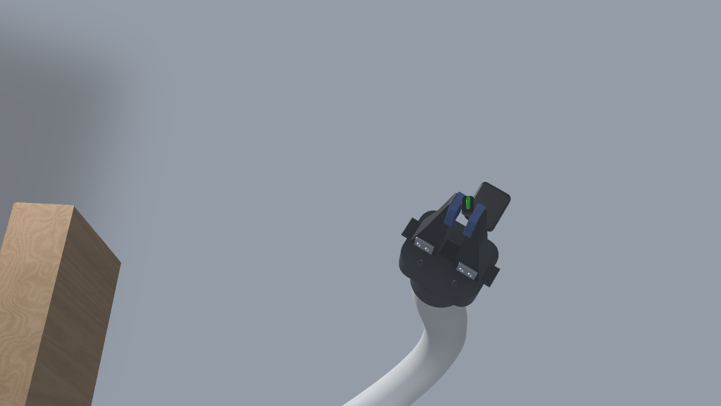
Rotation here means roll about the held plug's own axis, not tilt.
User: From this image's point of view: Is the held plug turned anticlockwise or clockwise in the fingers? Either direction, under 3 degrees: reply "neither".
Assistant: Anticlockwise
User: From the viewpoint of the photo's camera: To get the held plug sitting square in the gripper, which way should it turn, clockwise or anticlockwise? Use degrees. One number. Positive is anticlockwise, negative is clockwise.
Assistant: -30
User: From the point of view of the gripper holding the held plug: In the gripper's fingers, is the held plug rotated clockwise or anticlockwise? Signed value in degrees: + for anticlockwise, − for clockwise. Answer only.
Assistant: -30
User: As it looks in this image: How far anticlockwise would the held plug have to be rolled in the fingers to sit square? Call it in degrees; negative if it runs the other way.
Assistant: -30
